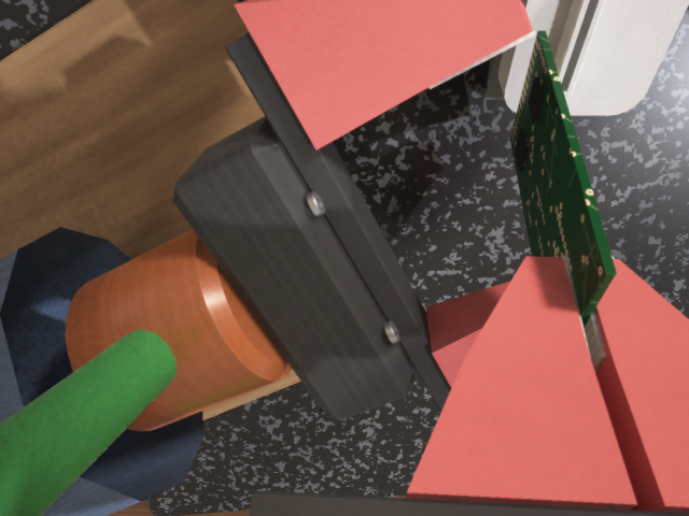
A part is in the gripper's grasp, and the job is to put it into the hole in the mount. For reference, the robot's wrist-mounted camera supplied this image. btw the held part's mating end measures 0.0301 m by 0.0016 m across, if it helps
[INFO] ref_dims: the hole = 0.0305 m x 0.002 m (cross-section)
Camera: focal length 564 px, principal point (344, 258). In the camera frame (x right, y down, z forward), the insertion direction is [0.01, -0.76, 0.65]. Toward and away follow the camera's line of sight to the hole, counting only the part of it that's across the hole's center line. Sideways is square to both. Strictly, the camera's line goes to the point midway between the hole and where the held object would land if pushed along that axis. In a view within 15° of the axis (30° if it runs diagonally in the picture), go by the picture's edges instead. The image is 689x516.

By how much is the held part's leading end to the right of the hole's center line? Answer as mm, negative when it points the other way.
-15.6

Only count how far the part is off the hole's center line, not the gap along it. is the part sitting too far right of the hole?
no

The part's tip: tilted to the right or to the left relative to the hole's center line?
Right

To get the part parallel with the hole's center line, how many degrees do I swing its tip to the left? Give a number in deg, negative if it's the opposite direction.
4

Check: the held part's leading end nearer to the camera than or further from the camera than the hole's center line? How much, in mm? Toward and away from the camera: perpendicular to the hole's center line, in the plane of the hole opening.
Further, 6.3 mm

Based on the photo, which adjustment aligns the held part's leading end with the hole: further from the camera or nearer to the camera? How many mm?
Nearer, 6.3 mm

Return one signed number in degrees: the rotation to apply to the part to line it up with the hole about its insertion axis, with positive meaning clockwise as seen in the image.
2
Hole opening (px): (583, 31)
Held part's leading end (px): (525, 88)
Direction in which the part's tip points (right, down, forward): [0.06, -0.79, 0.61]
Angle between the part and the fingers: 0 degrees
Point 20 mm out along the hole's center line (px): (610, 82)

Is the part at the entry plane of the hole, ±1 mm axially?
Yes
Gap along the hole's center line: 0.8 mm
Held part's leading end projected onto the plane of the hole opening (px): (525, 86)
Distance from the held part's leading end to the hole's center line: 16.9 mm
